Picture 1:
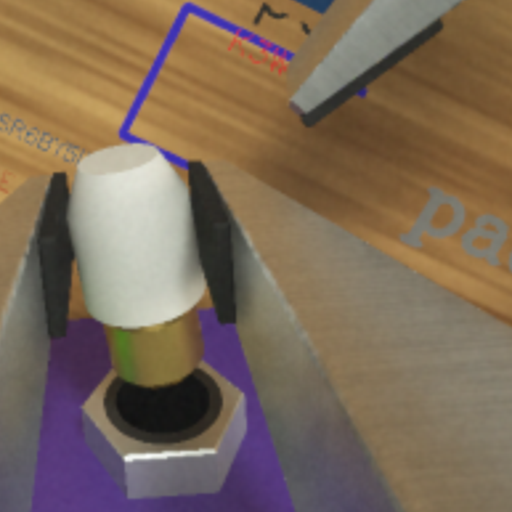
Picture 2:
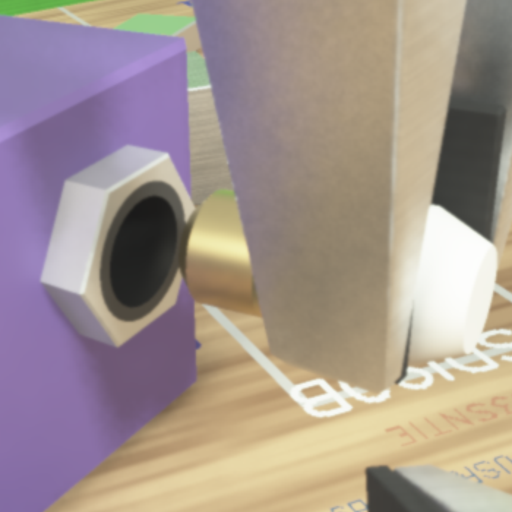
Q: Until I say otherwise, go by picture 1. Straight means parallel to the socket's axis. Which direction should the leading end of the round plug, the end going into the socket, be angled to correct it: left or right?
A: left
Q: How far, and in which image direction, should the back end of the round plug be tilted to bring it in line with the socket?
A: 6.1° to the right
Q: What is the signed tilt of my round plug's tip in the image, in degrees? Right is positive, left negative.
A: 6.1°
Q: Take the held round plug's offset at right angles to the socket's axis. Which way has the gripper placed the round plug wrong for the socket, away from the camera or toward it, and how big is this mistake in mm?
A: Toward the camera, 3.6 mm.
